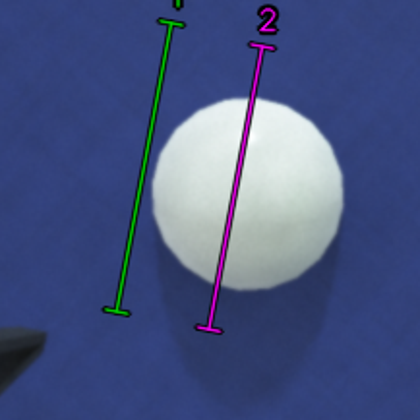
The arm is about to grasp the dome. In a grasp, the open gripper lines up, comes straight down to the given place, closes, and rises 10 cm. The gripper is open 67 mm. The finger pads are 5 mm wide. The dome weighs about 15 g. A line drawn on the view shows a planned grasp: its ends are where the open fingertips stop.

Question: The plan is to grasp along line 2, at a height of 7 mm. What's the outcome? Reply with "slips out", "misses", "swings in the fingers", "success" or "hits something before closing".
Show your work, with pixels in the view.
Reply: Open fingertips: (208, 329) and (262, 46)
Way in: clear.
The fingers overlap it by 16 mm from their tips.
Width at the pads: 42 mm
Once gripped, the pads press on it about 20° from head-on.
Weight: about 15 g
Center of mass: (245, 190), 3 mm horizontally from the middle of where it's gripped
The pads can hold that.
Answer: success
